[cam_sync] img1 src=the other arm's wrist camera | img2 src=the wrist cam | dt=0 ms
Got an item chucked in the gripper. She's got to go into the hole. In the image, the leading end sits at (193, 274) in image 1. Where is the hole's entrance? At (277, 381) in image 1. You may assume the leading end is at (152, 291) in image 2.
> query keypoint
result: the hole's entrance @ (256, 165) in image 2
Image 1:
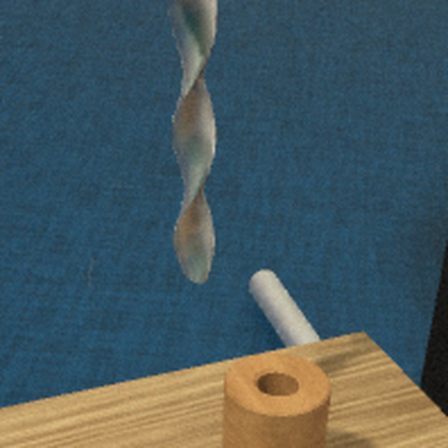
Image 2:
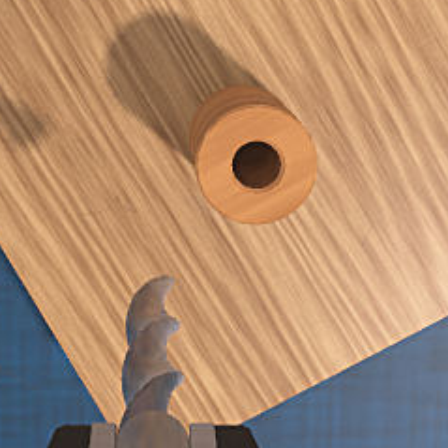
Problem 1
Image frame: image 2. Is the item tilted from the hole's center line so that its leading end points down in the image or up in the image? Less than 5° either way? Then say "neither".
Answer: neither
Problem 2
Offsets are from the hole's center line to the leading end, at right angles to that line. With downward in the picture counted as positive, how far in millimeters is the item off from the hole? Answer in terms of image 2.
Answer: +16 mm
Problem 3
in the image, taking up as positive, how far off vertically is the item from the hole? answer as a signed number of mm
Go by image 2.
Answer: -16 mm
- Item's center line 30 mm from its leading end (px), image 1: (193, 85)
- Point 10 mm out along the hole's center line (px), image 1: (281, 327)
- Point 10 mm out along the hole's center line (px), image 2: (264, 179)
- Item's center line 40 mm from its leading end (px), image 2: (152, 414)
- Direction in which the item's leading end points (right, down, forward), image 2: [0.00, -0.17, 0.98]
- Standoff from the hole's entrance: 10 mm
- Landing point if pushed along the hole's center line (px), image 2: (152, 271)
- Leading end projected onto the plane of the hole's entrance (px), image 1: (193, 326)
